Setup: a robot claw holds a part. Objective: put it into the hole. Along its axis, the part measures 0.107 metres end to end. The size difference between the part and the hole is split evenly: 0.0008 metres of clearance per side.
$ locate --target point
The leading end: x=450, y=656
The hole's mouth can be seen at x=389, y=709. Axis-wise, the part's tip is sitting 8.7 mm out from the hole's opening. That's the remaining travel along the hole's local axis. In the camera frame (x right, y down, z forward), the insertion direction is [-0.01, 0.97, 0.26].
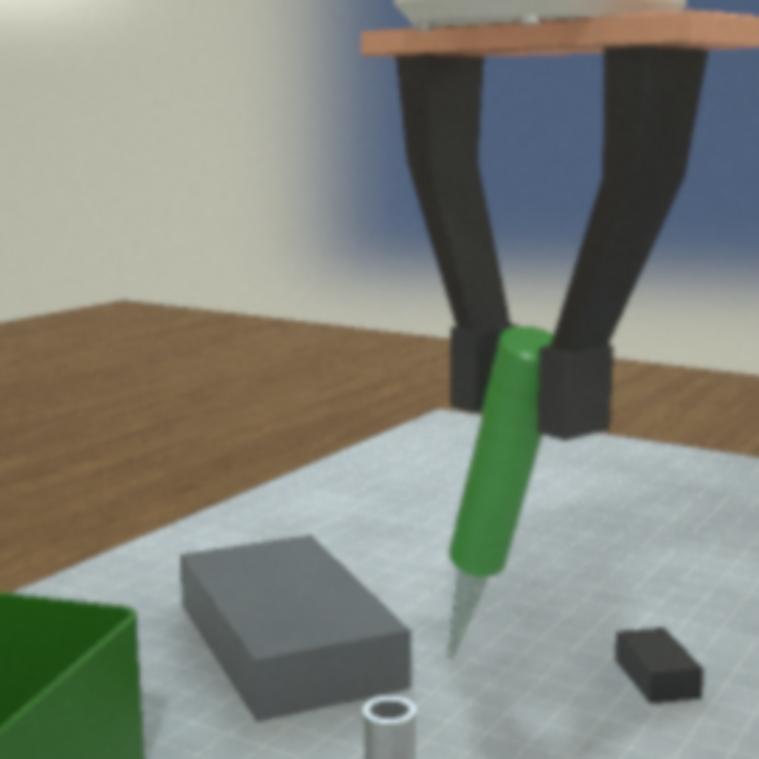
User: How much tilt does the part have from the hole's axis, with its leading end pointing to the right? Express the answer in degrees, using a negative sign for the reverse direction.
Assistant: -10
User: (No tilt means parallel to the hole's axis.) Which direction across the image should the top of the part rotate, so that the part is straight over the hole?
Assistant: Left
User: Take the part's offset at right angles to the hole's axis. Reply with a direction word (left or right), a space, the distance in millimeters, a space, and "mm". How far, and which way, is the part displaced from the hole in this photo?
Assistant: right 17.4 mm
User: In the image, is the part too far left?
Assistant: No
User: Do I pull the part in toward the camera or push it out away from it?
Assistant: Pull it in toward the camera, 15.3 mm.
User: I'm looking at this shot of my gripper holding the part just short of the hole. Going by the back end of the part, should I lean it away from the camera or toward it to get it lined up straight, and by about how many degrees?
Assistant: Away from the camera, 19°
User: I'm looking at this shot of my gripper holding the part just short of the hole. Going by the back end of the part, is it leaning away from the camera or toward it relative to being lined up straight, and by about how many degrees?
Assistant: Toward the camera, 19°
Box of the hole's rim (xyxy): [368, 699, 410, 719]
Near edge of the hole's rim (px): x=388, y=719
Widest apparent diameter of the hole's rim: 41 px
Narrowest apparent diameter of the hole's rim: 20 px
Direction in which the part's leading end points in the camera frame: [-0.19, 0.82, 0.54]
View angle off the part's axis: 46°
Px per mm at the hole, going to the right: 3.6
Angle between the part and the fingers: 21°
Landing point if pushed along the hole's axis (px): x=450, y=683
